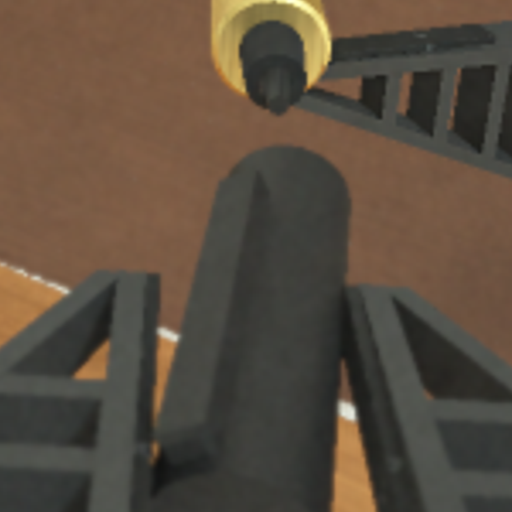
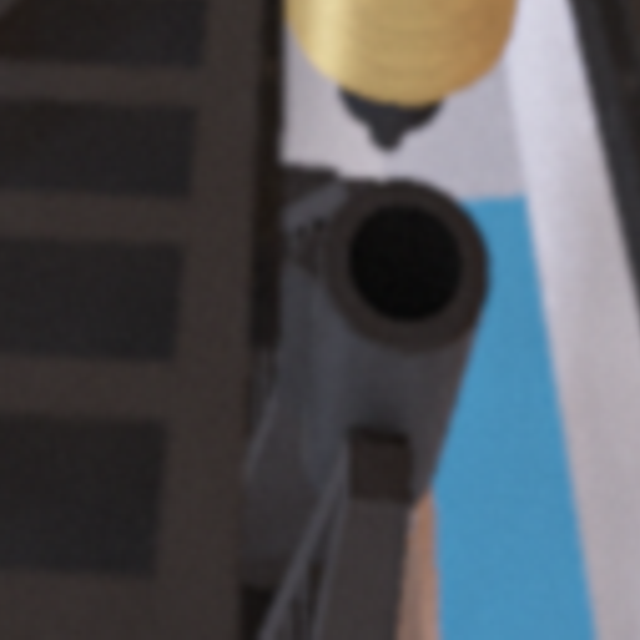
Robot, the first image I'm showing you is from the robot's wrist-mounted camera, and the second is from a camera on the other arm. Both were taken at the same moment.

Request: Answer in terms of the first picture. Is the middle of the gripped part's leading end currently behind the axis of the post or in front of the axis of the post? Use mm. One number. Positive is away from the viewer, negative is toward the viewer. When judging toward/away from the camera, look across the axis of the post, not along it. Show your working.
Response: The first picture: leading end at [286, 200], post at [278, 105]
The second picture: leading end at [405, 262], post at [386, 136]
Let g be the gap along the axis, d the offset away from the first picture's camera, and s the offset to the right in the first picture
s ≈ -0.5 mm
In the first picture it looks 8.5 mm out along the axis: 0.44 g + 0.9 d = 8.5
In the second picture it looks 2.1 mm across the axis (right is positive): 1.0 d - 0.08 s = 2.1
Solving: g = 15.1 mm, d = 2.1 mm
Answer: 2.1
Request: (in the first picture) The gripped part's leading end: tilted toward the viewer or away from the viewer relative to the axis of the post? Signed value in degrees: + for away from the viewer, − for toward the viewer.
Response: 2
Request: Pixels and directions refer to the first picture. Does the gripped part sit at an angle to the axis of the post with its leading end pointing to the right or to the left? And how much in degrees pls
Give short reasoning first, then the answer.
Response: Leading end at [286, 200]
30 mm back along its center line: [252, 417]
If it were straight, that would be at [314, 425]
The difference has a component of 60.5 px to the left
At about 14.76 px/mm, that's 60.5 / 14.76 = 4.1 mm
Its rear end leans asin(4.1 / 30) = 8° that way, so its leading end points to the right
Answer: 8° right
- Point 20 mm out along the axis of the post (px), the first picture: [292, 208]
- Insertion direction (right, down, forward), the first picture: [0.04, -0.41, 0.91]
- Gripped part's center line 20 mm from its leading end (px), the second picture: [386, 359]
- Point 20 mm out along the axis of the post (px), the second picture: [369, 296]
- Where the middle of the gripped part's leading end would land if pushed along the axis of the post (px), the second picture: [420, 137]
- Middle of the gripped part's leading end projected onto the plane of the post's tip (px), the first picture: [276, 124]
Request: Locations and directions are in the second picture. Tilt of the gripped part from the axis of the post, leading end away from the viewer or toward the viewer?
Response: Toward
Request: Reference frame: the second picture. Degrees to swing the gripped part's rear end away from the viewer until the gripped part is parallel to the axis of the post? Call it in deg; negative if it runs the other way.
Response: -8
